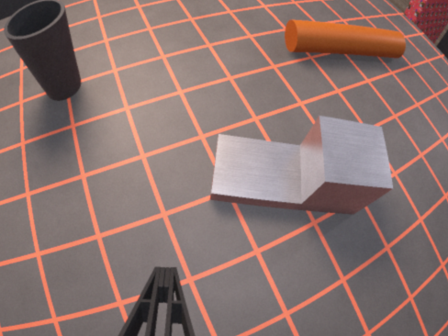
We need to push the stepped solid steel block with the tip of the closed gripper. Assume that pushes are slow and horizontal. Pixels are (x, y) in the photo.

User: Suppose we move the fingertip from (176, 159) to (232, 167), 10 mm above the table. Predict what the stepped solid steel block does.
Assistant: It slides along with almost no turn.

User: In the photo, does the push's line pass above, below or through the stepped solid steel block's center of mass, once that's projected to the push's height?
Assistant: Through it

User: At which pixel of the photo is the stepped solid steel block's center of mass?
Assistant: (319, 170)

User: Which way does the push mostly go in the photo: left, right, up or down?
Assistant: right
